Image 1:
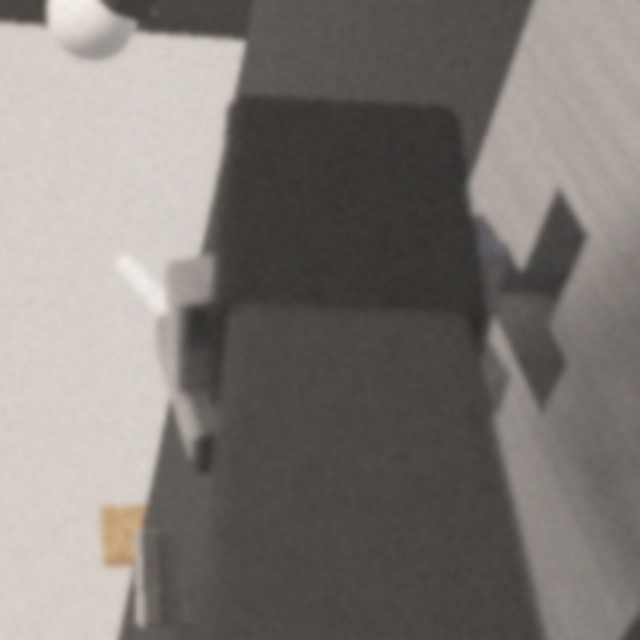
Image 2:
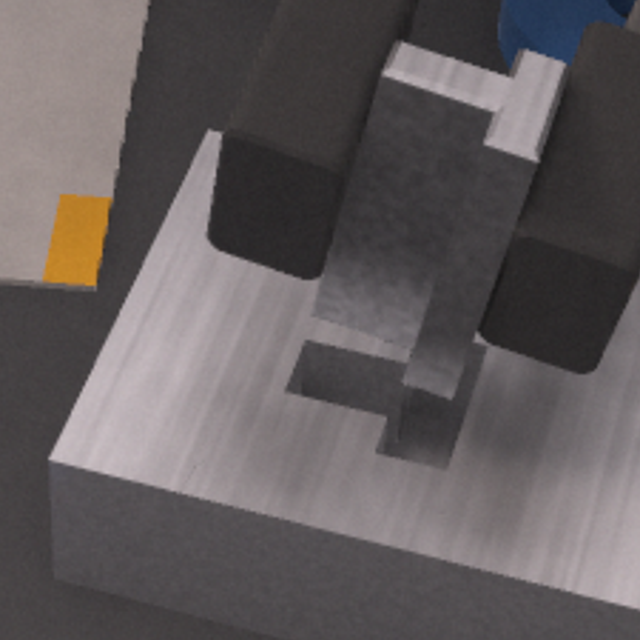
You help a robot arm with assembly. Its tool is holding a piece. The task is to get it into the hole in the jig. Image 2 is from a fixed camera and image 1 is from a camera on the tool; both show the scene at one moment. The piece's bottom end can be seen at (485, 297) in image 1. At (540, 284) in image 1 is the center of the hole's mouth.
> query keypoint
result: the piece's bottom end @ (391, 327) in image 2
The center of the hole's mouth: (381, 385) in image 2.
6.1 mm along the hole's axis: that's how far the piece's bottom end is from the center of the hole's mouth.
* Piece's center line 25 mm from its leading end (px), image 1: (212, 344)
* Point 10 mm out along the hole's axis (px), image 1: (439, 283)
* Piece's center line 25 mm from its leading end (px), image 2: (462, 112)
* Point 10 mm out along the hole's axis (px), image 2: (389, 309)
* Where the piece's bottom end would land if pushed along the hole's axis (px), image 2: (386, 373)
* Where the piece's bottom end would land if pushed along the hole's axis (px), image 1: (546, 298)
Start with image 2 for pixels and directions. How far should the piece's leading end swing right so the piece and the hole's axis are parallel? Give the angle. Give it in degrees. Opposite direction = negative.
8.7
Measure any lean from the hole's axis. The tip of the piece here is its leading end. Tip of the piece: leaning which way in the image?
Left
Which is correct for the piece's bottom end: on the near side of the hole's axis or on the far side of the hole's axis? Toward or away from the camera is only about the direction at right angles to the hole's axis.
Far side
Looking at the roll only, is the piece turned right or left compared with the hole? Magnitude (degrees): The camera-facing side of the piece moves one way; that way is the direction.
0.0°
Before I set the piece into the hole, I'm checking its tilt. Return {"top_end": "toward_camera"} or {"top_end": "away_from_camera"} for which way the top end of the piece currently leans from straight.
{"top_end": "away_from_camera"}
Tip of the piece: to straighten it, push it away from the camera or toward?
Away
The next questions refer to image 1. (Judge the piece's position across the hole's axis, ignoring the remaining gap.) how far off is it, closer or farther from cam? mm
closer, 1.3 mm
